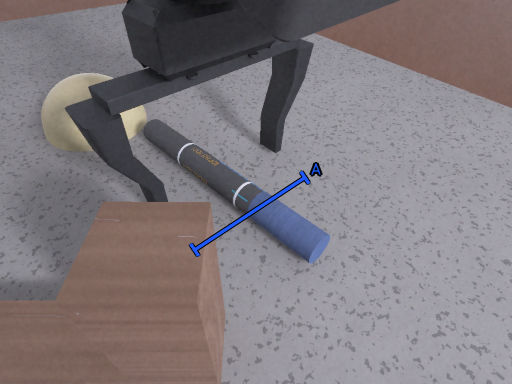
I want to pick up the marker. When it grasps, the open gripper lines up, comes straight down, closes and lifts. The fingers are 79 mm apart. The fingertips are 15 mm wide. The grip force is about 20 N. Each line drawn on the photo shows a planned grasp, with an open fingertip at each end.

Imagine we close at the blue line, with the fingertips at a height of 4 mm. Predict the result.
It's held firmly, and lifts cleanly.
